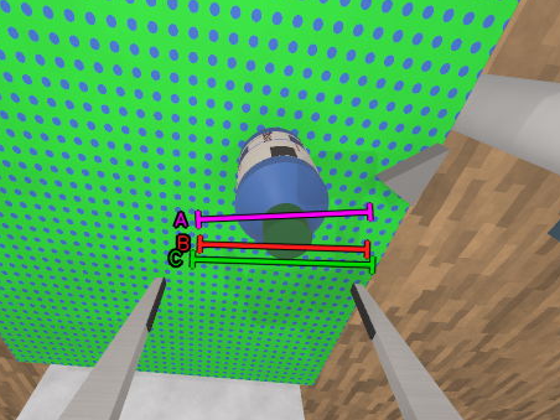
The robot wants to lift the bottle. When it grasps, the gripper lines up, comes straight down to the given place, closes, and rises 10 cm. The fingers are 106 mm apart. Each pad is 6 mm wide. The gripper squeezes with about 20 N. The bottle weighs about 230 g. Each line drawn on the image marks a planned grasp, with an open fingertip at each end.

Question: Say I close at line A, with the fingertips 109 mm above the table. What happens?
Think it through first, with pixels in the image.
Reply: Open fingertips: (198, 219) and (370, 211)
Way in: clear.
The fingers overlap it by 20 mm from their tips.
Width at the pads: 27 mm
Once gripped, the pads press on it about 15° from head-on.
Weight: about 230 g
Center of mass: (276, 186), 5 mm horizontally from the middle of where it's gripped
The pads can hold that.
Answer: It's held firmly, and lifts cleanly.
